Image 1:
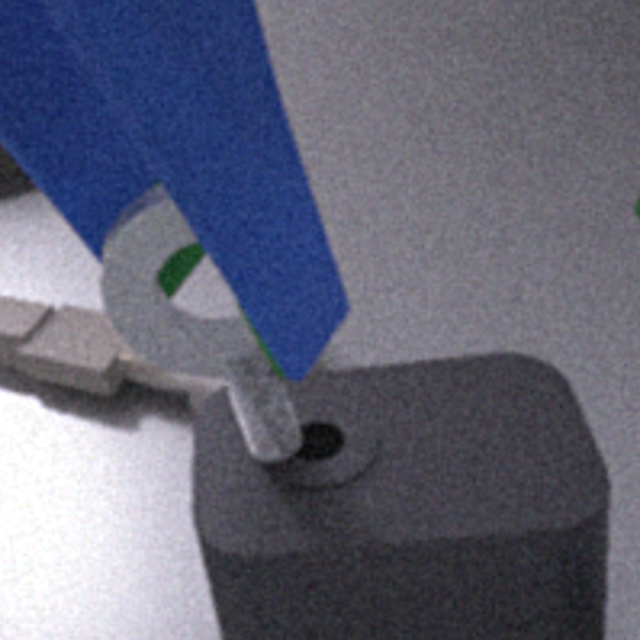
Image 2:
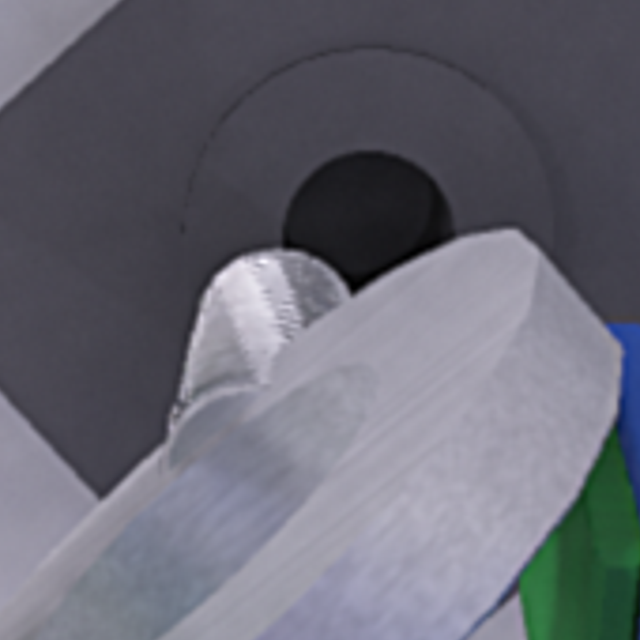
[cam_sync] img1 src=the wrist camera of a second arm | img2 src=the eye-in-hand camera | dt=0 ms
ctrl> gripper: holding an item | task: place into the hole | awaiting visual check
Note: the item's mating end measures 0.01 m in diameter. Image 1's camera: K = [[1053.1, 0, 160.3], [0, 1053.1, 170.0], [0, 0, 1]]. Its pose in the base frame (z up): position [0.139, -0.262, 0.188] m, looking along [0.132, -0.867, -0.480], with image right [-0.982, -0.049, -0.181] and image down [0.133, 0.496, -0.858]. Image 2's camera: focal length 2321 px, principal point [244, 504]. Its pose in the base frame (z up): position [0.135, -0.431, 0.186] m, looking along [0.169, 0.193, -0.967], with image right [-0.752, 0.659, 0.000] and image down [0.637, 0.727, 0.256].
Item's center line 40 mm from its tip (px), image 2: [238, 575]
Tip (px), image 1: [276, 442]
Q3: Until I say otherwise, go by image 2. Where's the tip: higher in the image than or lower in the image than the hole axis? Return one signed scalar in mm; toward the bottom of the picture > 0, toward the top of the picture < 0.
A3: 5
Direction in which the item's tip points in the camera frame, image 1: [0.30, 0.81, 0.50]
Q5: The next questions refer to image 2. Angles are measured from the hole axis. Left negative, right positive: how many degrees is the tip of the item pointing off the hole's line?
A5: 4°
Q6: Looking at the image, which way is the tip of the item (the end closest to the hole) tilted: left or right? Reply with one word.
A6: right
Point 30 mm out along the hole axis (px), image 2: [400, 325]
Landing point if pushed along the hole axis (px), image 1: [276, 446]
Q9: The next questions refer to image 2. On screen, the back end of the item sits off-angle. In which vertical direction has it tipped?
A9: Down
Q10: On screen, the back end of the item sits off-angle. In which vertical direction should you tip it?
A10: Up
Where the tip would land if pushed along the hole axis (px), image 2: [279, 321]
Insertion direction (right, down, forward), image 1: [0.18, 0.86, 0.48]
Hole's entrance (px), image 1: [316, 440]
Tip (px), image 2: [279, 324]
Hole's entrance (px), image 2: [368, 237]
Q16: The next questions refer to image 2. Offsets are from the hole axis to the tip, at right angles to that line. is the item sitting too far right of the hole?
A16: no
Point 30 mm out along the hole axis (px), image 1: [297, 314]
